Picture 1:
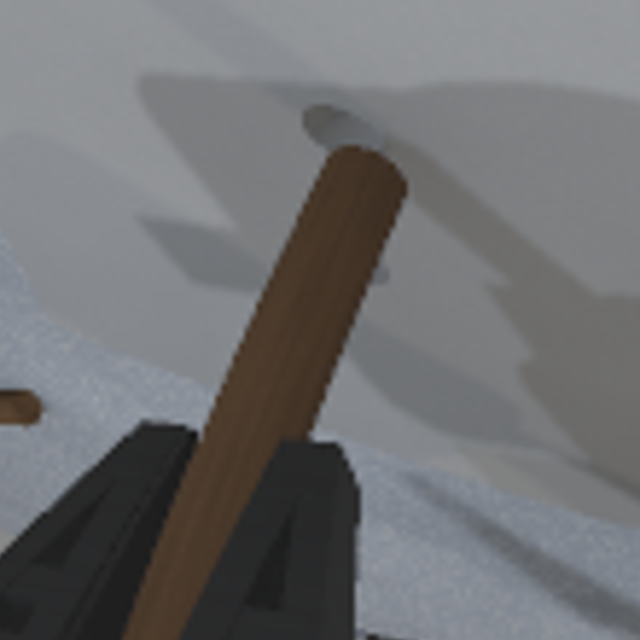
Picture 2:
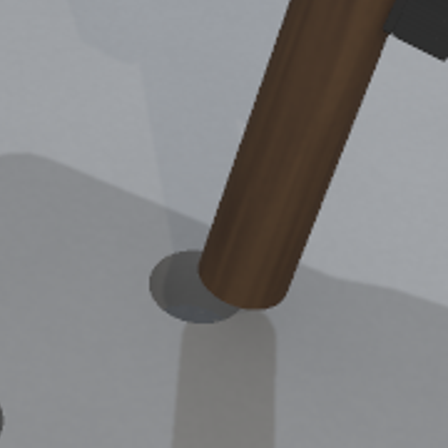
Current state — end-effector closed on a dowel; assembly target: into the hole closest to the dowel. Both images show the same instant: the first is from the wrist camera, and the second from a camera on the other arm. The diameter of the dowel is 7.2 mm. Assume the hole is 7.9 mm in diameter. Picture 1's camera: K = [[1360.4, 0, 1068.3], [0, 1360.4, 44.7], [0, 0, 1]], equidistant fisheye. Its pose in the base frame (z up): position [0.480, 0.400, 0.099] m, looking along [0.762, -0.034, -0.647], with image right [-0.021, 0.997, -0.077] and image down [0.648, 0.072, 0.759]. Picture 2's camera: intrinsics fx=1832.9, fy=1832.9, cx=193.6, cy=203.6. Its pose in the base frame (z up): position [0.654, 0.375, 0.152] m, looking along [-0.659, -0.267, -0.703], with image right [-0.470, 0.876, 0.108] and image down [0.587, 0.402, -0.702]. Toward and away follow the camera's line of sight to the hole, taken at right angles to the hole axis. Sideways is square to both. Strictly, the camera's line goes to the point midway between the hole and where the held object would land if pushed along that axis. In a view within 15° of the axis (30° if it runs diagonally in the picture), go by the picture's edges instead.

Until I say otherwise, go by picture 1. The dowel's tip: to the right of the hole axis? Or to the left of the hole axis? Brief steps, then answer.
Tip at [366, 178], hole at [343, 135]
Gap along the axis ≈ 3.6 mm
Pushed straight in, it lands at [381, 141]
Its miss has a component of 37.9 px right
Scale that way ≈ 11.99 px/mm
Offset = 37.9 / 11.99 = 3.2 mm
Final answer: Right

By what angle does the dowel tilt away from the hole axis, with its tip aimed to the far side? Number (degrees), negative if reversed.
10
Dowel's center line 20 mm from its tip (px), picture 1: [278, 380]
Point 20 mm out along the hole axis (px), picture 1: [253, 348]
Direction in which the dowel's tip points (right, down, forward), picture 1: [-0.01, -0.65, 0.76]
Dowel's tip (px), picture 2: [243, 277]
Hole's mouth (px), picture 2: [198, 286]
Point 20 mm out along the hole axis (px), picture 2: [228, 99]
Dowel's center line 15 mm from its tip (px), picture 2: [298, 126]
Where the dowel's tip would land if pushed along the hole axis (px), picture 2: [237, 308]
